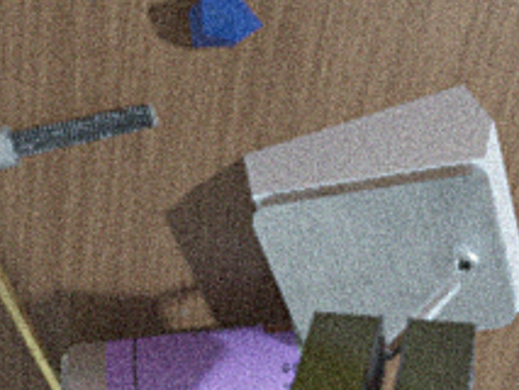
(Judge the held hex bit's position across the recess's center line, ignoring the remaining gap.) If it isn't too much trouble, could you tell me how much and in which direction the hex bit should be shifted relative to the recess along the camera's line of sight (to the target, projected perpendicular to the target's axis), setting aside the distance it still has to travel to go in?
2.8 mm away from the camera
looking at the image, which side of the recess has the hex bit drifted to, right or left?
left
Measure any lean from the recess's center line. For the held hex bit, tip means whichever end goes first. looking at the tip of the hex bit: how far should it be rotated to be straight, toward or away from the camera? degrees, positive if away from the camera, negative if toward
-9.6°
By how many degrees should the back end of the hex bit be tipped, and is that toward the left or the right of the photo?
15.4°, toward the right.
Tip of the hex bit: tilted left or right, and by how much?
Right by 15.4°
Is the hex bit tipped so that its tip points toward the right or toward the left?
Its tip points toward the right.
